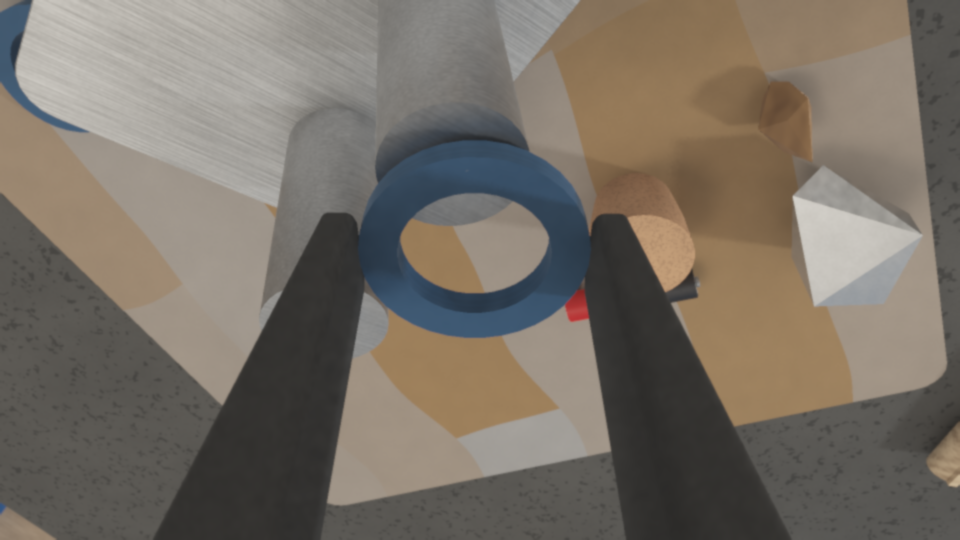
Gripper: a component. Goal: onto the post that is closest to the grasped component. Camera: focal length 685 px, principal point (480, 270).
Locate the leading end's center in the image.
(474, 238)
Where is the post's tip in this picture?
(453, 169)
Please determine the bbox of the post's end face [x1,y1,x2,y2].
[375, 102, 530, 225]
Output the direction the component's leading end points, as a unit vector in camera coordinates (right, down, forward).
[0.00, -0.65, 0.76]
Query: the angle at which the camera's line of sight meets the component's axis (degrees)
38 degrees
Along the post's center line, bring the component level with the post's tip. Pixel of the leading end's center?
(473, 226)
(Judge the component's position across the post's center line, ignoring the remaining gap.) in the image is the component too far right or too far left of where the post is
too far right
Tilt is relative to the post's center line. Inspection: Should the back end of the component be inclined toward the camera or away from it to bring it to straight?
The back end should be inclined 7° away from the camera.
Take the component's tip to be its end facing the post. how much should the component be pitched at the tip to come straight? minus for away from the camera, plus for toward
+7°
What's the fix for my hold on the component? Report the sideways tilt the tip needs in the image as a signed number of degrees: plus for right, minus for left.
-5°
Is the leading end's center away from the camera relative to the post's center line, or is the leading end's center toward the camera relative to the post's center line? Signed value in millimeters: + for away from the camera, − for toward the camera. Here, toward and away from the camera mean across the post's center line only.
+13
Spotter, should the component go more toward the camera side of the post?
Yes
